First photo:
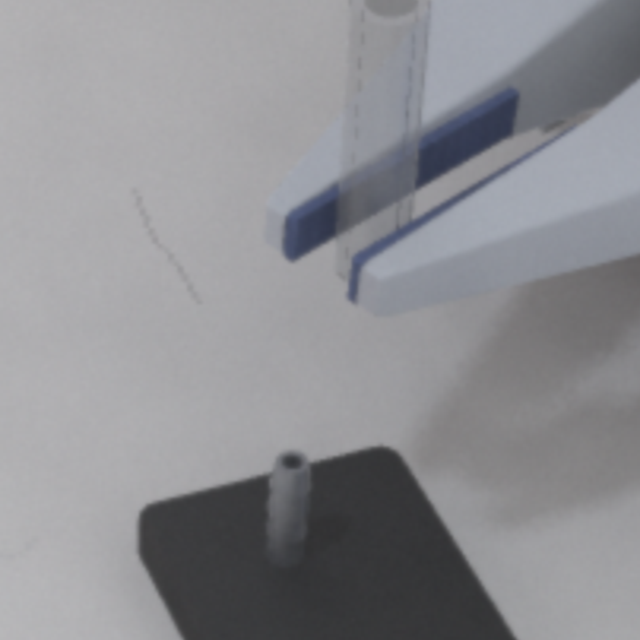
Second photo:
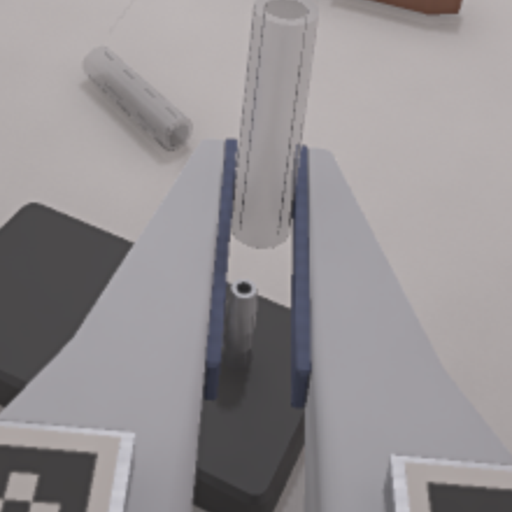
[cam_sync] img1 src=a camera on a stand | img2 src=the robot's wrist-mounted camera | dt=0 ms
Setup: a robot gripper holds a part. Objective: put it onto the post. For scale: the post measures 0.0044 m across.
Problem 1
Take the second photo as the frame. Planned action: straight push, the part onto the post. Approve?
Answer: Not yet. Move the part 1.2 mm to the left and 9.8 mm further from the camera. Then guide it straight on.
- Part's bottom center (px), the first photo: (370, 265)
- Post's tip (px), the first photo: (292, 462)
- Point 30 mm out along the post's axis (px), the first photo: (313, 225)
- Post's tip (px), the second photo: (244, 288)
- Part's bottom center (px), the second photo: (259, 229)
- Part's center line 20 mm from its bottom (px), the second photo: (276, 87)
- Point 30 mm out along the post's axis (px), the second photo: (263, 106)
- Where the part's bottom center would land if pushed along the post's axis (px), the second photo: (246, 347)
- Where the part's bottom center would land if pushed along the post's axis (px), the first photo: (354, 414)

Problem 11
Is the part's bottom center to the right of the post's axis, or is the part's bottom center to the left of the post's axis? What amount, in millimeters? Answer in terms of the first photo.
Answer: 5.8 mm right

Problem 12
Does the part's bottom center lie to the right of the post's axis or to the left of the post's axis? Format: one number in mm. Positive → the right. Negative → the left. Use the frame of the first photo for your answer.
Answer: 5.8
